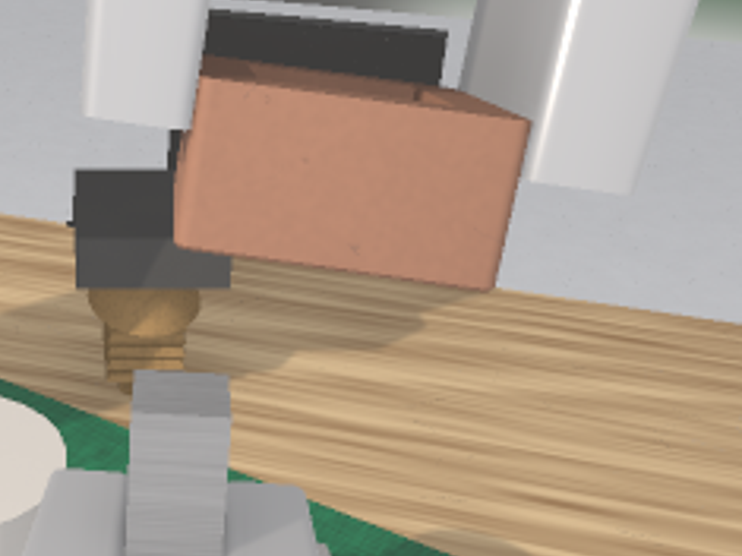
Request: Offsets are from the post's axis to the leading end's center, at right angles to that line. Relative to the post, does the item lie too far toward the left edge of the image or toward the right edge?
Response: It lies too far toward the right edge.

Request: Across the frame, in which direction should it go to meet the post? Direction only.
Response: left

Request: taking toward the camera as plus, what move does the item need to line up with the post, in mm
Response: +2.5 mm

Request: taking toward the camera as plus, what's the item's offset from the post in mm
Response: -2.5 mm

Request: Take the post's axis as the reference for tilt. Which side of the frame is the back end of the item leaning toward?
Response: Right

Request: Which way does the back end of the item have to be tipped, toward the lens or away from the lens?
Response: Toward the lens

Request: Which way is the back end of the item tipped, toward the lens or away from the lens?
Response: Away from the lens
